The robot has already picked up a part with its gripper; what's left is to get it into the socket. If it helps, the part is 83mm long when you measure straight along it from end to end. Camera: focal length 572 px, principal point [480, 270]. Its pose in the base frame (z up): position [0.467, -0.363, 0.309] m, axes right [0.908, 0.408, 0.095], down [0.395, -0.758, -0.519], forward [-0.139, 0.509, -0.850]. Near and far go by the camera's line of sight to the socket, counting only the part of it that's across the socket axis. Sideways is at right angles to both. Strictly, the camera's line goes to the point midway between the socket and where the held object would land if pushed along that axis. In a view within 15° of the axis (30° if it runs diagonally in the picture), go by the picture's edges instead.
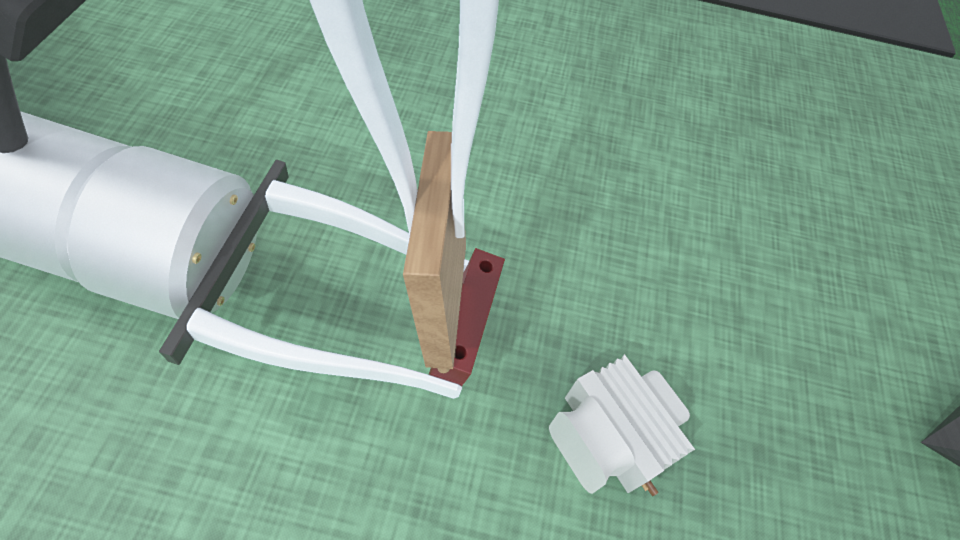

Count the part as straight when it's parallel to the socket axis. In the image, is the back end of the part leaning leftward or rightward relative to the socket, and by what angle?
Leftward, 15.5°

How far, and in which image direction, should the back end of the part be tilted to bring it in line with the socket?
15.5° to the right

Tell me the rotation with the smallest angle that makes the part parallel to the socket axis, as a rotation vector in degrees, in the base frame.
[-1, 16, 0]

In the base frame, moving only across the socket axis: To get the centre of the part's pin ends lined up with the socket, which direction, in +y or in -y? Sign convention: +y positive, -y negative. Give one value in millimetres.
12.3

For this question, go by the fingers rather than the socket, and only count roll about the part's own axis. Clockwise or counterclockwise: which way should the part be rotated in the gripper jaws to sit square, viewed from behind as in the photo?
Counterclockwise

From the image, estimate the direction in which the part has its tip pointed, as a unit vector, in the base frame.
[0.11, 0.02, -0.99]

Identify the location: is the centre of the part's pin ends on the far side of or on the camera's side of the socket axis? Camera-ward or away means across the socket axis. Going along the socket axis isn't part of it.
Camera's side

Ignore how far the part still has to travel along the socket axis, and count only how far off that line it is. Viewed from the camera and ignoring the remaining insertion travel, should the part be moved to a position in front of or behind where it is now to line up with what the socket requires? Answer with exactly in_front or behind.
behind

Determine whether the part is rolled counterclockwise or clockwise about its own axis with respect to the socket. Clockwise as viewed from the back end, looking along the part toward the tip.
Counterclockwise

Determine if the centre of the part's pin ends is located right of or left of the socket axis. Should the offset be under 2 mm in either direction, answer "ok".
Left

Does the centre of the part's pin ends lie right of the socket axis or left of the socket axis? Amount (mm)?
6.7 mm left
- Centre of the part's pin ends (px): [449, 319]
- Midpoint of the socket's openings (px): [473, 307]
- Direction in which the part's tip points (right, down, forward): [0.02, 0.54, 0.84]
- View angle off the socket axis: 27.0°
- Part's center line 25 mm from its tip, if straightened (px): [461, 296]
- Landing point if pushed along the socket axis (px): [448, 321]
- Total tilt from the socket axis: 15.6°
